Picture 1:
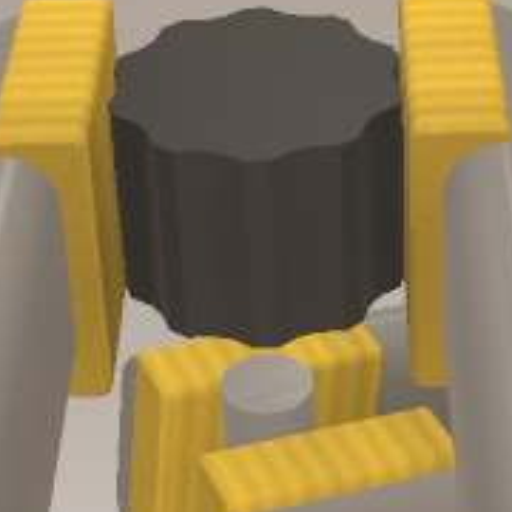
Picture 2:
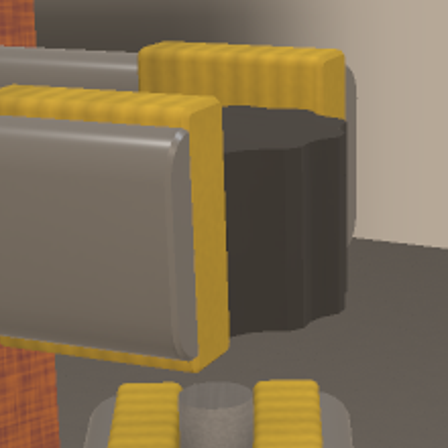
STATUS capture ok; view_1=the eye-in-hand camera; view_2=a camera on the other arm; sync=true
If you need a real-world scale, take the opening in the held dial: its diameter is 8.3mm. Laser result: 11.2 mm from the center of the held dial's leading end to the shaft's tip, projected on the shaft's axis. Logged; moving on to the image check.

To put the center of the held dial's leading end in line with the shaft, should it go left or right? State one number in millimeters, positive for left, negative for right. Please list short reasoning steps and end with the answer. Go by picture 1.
Leading end at (265, 259), shaft at (266, 383)
Gap along the axis ≈ 11.2 mm
Pushed straight on, it lands at (270, 363)
Its miss has a component of 5.0 px right
Scale that way ≈ 11.55 px/mm
Offset = 5.0 / 11.55 = 0.4 mm
Final answer: 0.4
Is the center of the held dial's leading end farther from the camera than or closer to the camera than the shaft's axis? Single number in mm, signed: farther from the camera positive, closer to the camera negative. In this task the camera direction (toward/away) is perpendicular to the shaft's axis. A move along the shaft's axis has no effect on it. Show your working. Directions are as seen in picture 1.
Picture 1: leading end at (265, 259), shaft at (266, 383)
Picture 2: leading end at (232, 298), shaft at (215, 395)
Let g be the gap along the axis, d the offset away from picture 1's camera, and s the offset to the right in picture 1
s ≈ 0.4 mm
In picture 1 it looks 10.3 mm out along the axis: 0.77 g + 0.63 d = 10.3
In picture 2 it looks 2.2 mm across the axis (right is positive): 0.92 d - 0.4 s = 2.2
Solving: g = 11.3 mm, d = 2.6 mm
Final answer: 2.6
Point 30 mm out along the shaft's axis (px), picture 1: (251, 83)
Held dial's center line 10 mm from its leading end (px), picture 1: (260, 160)
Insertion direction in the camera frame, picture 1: [0.02, 0.86, 0.51]
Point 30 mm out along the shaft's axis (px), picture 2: (204, 113)
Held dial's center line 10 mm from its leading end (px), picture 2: (229, 204)
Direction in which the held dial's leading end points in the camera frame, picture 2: [0.01, 0.92, 0.40]
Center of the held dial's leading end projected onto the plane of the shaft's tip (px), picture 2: (236, 399)
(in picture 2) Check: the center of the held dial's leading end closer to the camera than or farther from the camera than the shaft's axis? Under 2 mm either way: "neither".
neither
